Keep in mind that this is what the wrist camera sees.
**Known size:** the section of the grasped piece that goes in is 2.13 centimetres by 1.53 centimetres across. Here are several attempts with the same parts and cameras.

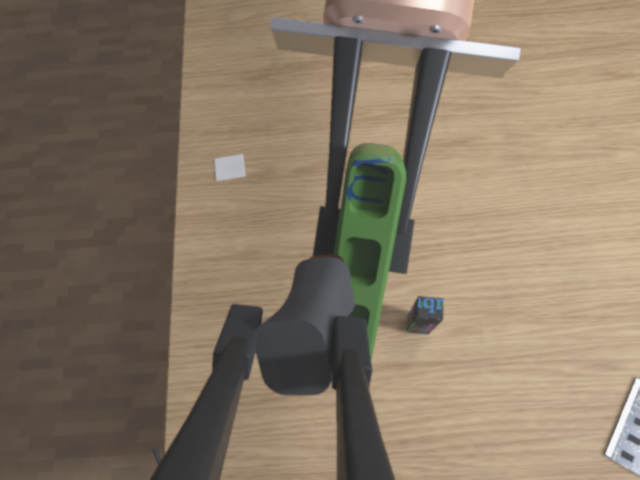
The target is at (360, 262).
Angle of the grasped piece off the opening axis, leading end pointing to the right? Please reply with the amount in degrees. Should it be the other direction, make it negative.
+6
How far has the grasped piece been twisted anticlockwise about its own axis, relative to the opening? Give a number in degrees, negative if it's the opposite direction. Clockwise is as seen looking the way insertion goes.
+17

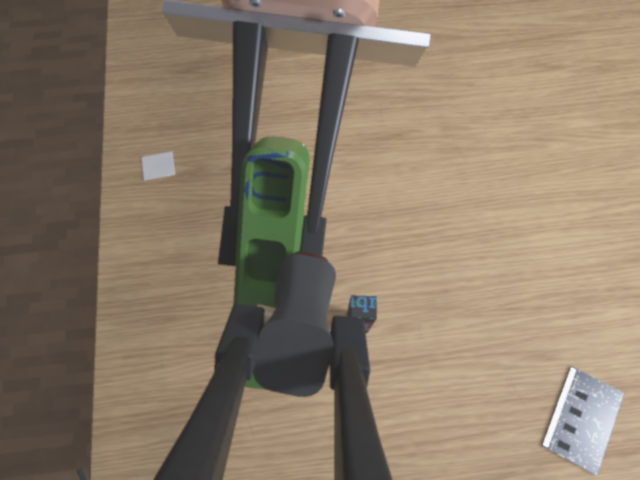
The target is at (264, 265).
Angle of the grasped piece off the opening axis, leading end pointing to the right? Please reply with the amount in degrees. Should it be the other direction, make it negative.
+2
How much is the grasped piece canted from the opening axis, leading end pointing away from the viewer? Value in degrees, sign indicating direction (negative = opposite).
0
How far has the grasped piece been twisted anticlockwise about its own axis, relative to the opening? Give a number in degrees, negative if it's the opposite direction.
-5
